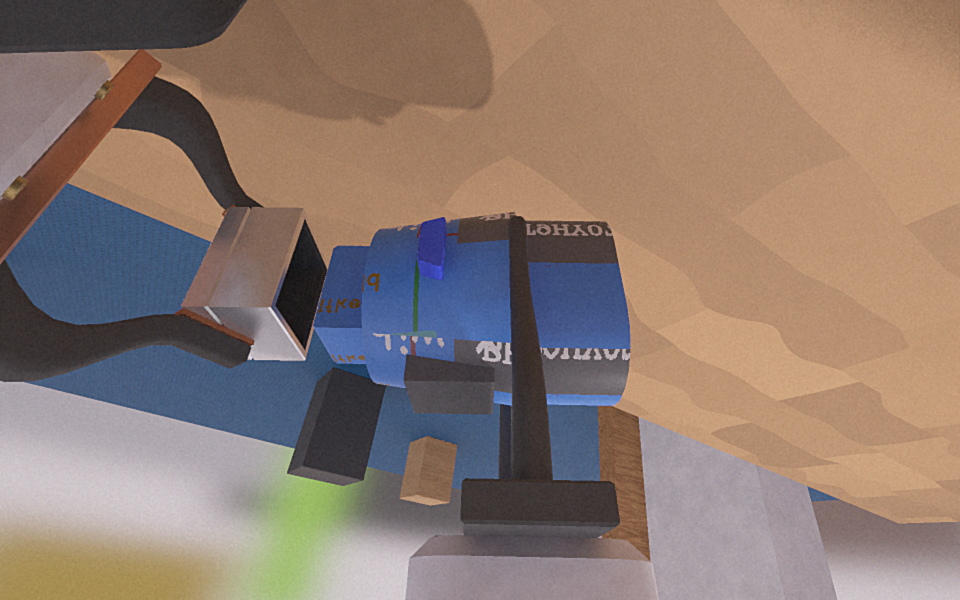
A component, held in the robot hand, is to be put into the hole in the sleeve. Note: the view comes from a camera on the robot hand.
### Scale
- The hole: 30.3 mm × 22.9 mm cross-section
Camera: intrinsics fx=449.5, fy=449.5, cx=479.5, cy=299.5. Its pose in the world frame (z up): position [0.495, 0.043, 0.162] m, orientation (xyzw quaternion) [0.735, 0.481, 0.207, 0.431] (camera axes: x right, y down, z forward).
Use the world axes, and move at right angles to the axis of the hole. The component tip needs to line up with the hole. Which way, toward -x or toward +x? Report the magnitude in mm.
-x, 2.1 mm

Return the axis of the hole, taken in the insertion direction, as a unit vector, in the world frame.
[-0.45, -0.89, 0.09]

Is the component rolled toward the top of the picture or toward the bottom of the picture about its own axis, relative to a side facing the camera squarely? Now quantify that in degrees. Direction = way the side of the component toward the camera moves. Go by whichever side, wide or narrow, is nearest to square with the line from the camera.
up, 33 degrees

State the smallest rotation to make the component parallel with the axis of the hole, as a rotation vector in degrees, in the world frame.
[0, 0, 0]

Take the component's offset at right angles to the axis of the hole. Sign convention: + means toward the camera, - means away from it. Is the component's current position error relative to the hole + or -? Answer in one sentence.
The error is +.

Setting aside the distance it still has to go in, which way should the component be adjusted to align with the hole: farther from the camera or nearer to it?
Farther
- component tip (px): [333, 304]
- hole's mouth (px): [305, 285]
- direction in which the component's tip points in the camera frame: [-1.00, -0.02, 0.01]
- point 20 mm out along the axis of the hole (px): [370, 286]
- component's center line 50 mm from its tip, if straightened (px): [498, 307]
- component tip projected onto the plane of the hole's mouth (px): [302, 304]
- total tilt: 0 degrees
